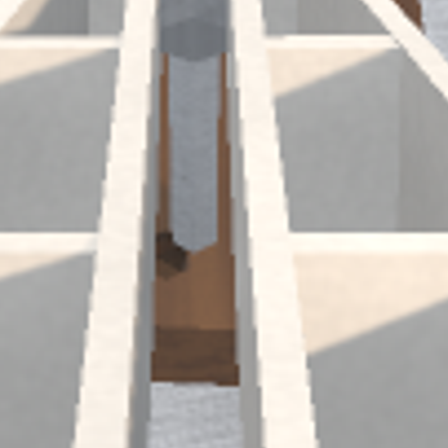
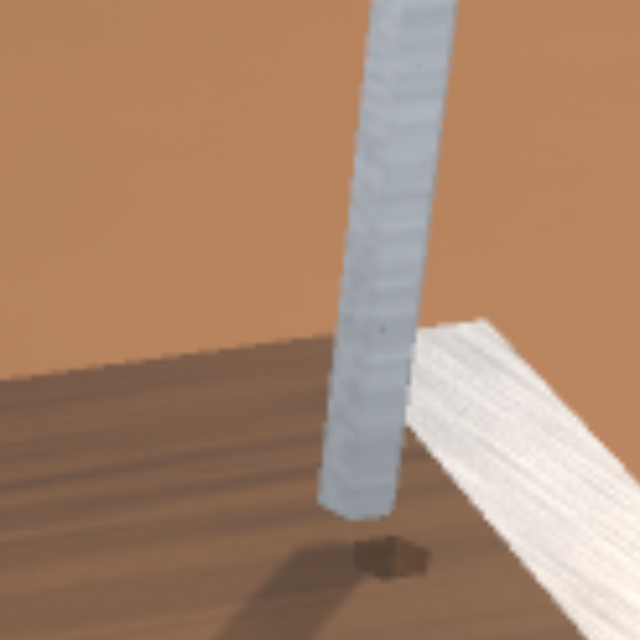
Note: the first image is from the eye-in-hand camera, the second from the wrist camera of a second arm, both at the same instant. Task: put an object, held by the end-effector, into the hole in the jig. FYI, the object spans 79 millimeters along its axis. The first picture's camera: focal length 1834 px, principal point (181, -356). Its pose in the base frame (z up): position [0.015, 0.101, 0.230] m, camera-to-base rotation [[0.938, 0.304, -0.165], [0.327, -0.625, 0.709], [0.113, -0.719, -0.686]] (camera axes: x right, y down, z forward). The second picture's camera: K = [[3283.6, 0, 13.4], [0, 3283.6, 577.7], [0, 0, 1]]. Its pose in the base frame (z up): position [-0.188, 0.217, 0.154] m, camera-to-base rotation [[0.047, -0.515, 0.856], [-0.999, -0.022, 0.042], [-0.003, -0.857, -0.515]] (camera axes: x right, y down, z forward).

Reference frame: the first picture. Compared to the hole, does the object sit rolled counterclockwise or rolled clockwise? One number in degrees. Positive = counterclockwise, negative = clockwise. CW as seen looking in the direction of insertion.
0
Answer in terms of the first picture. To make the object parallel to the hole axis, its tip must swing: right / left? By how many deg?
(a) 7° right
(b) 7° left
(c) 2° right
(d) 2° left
b
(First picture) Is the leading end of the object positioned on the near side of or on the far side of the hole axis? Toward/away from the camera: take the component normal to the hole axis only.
Far side
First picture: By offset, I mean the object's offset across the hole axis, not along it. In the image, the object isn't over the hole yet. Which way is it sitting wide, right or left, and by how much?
Right, 2 mm
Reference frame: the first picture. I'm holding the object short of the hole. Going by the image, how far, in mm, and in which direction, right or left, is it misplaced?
2 mm, right
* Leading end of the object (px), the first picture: (194, 231)
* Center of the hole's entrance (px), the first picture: (165, 254)
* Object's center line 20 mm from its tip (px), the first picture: (194, 133)
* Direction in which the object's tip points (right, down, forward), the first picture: [0.01, 0.72, 0.69]
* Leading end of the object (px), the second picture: (356, 500)
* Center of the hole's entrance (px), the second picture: (389, 557)
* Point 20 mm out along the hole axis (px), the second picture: (407, 285)
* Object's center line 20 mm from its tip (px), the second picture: (386, 244)
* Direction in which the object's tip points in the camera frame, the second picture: [-0.03, 0.79, 0.61]
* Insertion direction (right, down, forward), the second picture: [0.00, 0.86, 0.52]
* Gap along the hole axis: 3 mm
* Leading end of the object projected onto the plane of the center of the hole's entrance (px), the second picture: (354, 540)
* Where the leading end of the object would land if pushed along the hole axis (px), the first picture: (191, 244)
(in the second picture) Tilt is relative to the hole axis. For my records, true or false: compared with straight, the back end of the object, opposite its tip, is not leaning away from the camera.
True
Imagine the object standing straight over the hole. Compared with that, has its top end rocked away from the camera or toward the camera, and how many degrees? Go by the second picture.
Toward the camera, 6 degrees.
